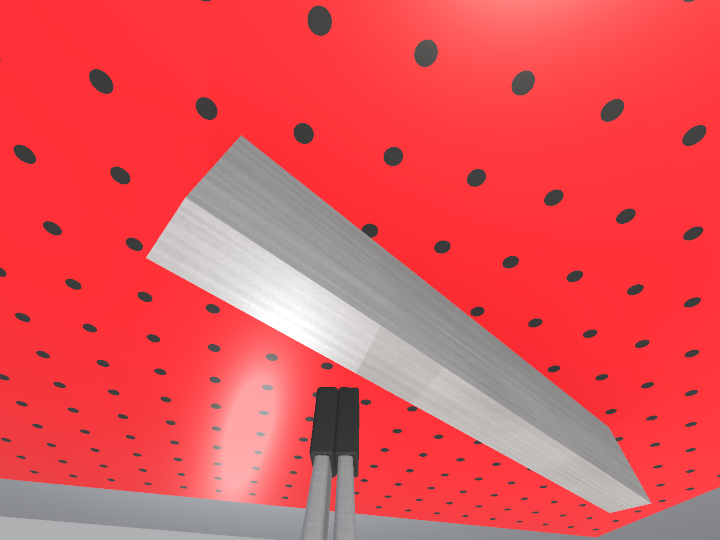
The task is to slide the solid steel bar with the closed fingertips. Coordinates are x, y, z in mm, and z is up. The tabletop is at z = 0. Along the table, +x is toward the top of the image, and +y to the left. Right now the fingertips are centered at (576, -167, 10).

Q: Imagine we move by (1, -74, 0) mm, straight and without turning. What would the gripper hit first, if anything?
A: The solid steel bar

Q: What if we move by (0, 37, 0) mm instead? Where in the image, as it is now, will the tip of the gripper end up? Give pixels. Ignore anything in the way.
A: (241, 399)

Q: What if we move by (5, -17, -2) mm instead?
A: (384, 389)

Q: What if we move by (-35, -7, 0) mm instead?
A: (358, 443)

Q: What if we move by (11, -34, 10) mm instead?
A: (439, 413)
